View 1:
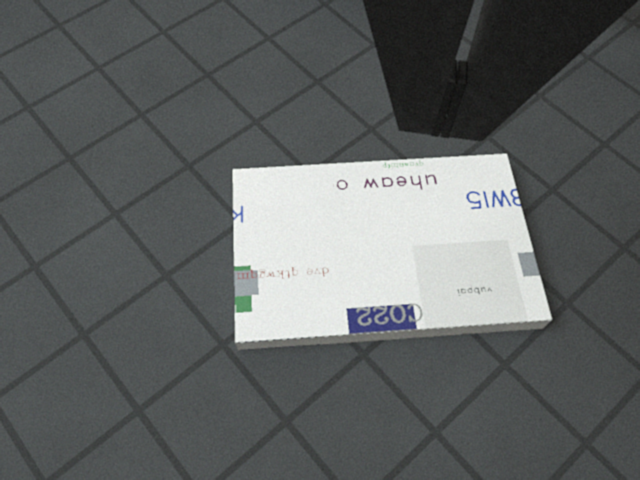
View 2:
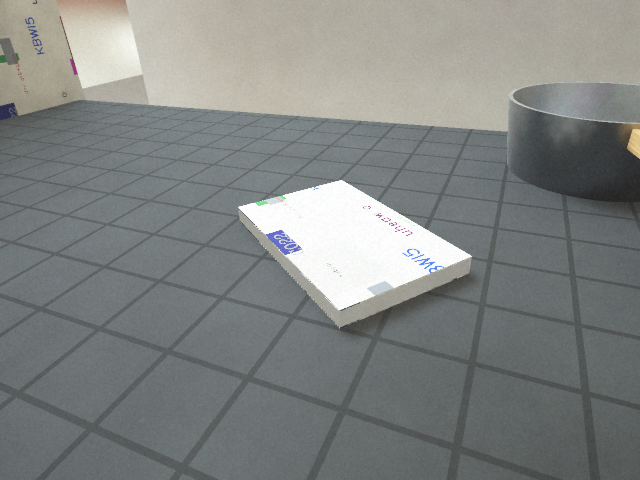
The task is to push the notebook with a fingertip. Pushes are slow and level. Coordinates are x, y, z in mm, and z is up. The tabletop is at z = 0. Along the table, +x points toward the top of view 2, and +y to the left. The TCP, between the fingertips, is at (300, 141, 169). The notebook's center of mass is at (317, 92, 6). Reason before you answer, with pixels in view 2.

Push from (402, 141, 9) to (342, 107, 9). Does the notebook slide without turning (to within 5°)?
Center of mass: (340, 236)
Path: (281, 189) to (319, 218)
The line of the push goes through the center of mass.
That leaves almost no lever to turn it.
Answer: Yes
